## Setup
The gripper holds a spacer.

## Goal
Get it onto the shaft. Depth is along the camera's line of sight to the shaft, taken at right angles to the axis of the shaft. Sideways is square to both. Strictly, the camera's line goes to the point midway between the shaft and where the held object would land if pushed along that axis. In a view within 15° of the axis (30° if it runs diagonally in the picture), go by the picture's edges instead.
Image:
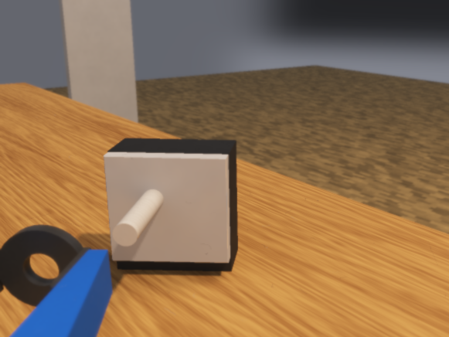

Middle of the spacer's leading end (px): (47, 263)
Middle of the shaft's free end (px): (124, 234)
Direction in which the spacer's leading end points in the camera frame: [0.00, -0.28, 0.96]
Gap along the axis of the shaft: 33.0 mm
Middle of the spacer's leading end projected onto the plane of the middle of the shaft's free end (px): (92, 218)

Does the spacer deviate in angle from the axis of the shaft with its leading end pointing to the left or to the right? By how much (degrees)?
0 degrees
